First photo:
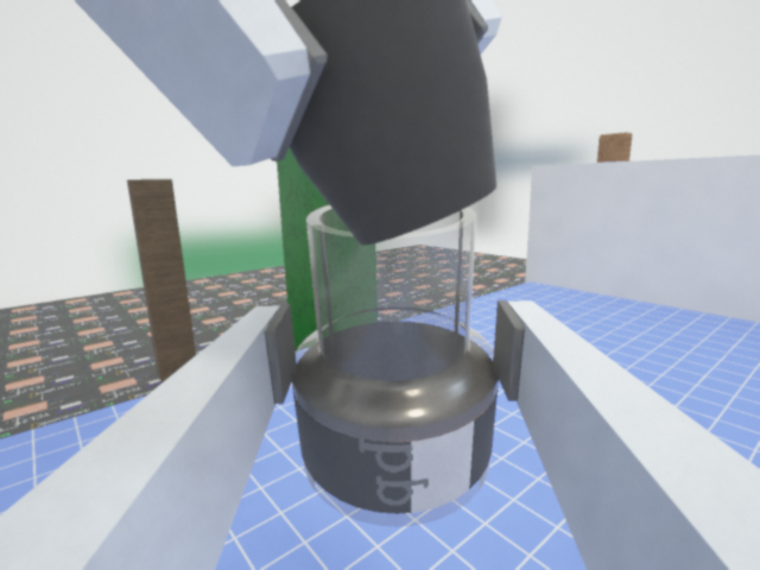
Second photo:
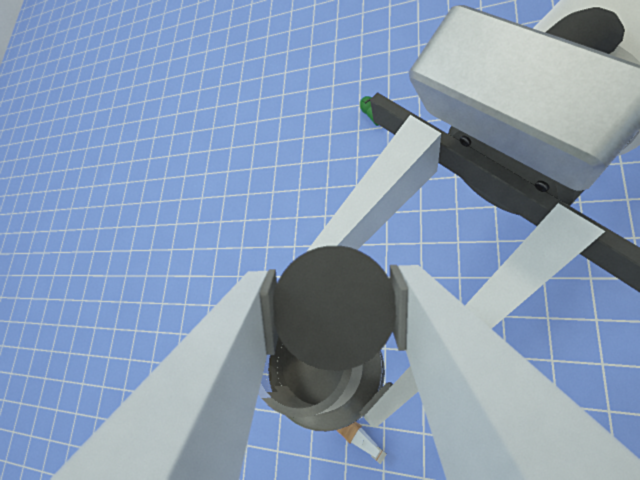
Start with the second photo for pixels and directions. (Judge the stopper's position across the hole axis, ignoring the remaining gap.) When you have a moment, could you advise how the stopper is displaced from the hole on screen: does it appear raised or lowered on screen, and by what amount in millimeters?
Raised, 19.0 mm

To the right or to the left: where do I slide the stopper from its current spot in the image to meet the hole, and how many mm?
To the left, 12.4 mm

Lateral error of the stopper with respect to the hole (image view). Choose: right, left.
Right

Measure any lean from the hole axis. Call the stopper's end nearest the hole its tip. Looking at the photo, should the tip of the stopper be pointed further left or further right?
It should be pointed further right.

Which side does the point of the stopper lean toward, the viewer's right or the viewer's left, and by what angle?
The viewer's left, 9°

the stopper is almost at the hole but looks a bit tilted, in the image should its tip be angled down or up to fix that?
its tip should be angled down.
